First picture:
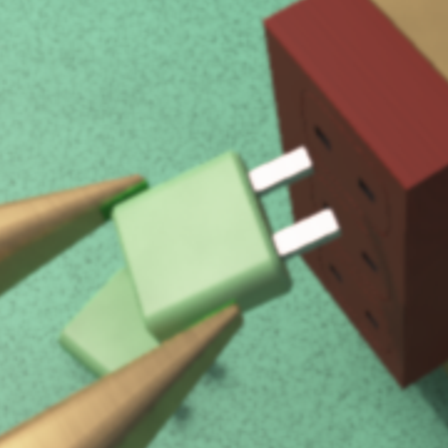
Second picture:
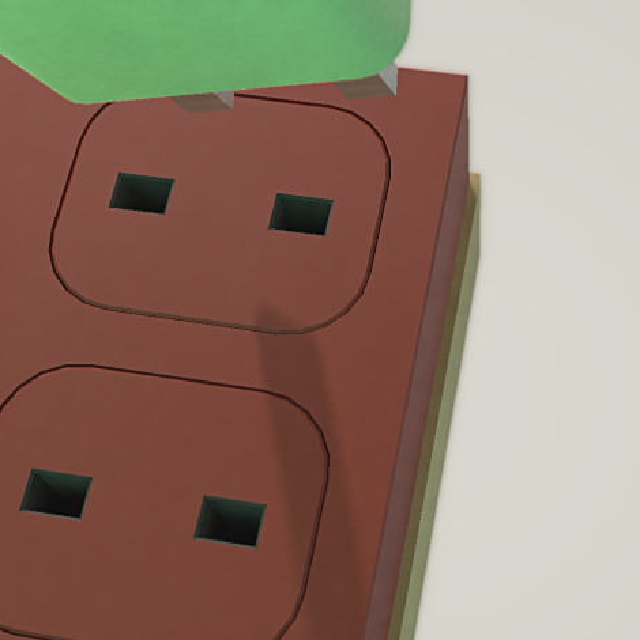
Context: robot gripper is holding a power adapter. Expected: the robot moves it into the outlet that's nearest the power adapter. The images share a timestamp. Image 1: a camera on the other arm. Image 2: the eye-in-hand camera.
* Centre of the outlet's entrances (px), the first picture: [344, 164]
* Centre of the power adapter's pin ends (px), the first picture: [323, 189]
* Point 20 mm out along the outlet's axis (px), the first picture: [285, 199]
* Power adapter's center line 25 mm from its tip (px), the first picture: [240, 229]
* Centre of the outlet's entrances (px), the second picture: [221, 204]
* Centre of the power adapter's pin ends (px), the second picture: [292, 91]
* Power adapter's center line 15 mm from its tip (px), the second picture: [239, 39]
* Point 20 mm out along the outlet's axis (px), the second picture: [188, 120]
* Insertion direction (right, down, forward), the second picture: [0.04, 0.36, 0.93]
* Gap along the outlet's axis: 12.7 mm
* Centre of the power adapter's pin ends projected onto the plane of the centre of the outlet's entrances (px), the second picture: [305, 146]
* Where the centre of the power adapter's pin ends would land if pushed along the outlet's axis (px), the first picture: [362, 166]
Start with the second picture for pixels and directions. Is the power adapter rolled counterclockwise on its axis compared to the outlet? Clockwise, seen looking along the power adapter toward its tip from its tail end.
Yes
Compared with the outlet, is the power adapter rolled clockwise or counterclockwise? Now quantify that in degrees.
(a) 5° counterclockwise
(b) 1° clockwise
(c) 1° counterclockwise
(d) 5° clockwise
a
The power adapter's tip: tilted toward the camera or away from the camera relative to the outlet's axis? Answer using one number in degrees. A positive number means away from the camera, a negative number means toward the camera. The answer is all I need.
5
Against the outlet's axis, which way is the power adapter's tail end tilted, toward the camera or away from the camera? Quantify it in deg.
Toward, 5°
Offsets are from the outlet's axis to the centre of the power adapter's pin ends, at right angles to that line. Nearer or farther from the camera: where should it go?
nearer
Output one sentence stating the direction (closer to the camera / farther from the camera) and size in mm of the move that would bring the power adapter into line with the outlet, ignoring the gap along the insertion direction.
Move it 5.1 mm closer to the camera.
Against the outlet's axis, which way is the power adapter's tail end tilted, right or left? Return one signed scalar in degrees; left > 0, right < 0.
18
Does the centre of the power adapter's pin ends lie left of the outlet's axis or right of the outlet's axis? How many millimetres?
Right, 13.1 mm
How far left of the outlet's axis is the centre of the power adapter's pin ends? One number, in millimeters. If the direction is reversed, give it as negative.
-13.1
